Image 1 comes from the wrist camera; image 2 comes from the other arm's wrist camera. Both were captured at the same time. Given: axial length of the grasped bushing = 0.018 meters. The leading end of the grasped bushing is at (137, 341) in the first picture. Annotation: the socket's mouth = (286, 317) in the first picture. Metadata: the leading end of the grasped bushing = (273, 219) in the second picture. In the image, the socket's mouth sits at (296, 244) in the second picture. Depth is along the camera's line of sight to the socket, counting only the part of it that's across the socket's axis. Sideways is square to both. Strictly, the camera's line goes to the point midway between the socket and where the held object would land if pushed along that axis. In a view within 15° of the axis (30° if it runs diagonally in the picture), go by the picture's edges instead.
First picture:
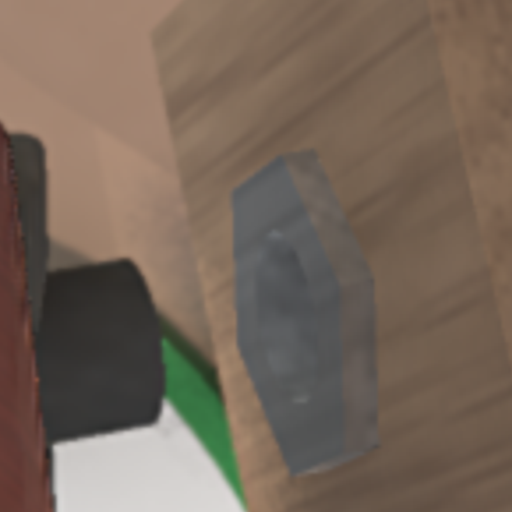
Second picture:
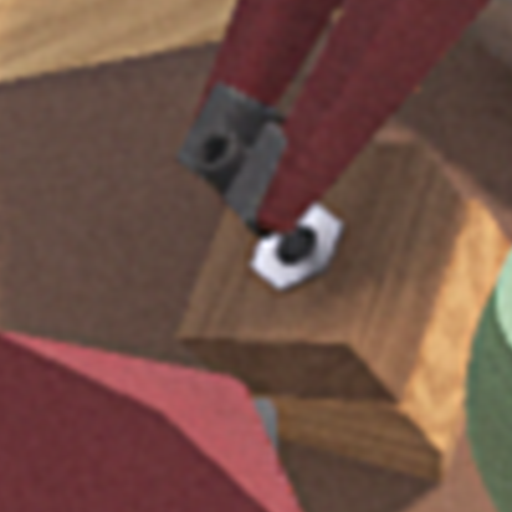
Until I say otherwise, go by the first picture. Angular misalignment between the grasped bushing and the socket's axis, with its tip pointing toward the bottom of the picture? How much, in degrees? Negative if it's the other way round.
0

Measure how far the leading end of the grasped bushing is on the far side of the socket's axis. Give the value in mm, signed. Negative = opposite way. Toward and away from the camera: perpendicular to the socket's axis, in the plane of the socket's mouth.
0.1

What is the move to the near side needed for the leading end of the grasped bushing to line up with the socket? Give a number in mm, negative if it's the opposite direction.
0.1
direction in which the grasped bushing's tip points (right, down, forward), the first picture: [0.93, -0.10, 0.36]
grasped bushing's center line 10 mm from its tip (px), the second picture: (241, 182)
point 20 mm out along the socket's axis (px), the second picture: (233, 171)
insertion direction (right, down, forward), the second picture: [0.42, 0.46, 0.78]
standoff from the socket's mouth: 7.3 mm
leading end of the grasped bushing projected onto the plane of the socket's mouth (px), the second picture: (295, 245)
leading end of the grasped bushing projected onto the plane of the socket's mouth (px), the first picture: (285, 315)
